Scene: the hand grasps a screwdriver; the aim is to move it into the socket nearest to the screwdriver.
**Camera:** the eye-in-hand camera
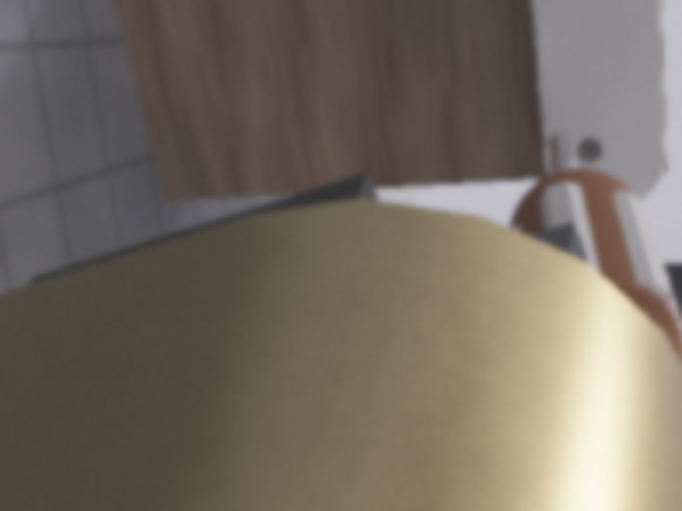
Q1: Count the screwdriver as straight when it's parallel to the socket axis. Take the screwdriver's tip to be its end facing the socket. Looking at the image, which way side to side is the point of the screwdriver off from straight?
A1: Left

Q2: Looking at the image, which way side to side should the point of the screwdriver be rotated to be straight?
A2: Right

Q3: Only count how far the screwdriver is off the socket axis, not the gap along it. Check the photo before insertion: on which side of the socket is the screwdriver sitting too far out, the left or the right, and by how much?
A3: The left, 6 mm

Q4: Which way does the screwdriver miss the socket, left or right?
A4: left

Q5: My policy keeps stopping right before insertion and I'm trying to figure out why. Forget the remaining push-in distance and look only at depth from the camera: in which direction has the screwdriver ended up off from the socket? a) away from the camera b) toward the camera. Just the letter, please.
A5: b
